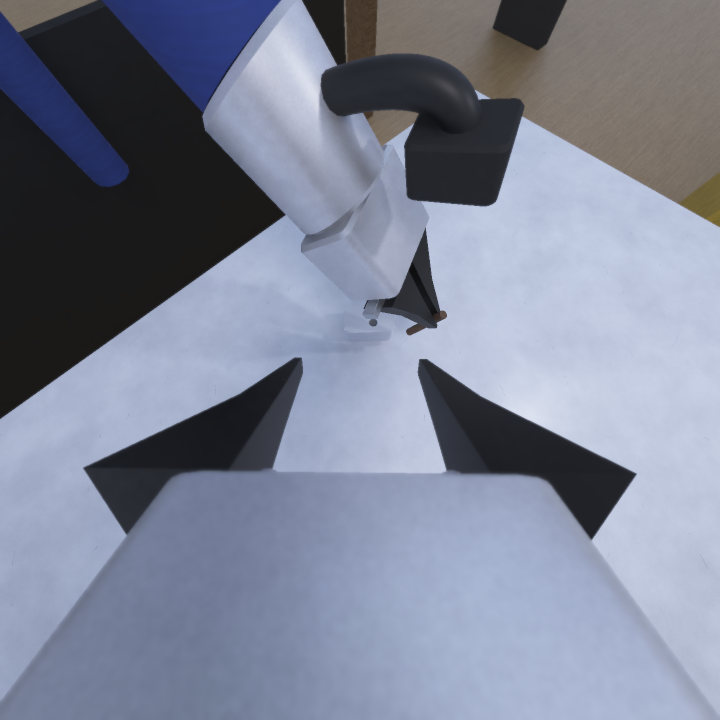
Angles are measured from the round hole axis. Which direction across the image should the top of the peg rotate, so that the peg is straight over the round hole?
Left
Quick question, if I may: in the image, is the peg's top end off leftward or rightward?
It is off 24.4° rightward.
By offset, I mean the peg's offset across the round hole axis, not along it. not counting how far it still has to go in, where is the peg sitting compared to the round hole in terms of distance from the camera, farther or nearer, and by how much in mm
nearer, 4.9 mm
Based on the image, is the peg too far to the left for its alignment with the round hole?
No
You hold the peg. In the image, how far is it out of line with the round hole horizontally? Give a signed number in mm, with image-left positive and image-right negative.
-38.3 mm
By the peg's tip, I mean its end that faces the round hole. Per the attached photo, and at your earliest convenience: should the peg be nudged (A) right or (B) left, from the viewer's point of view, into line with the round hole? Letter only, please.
B
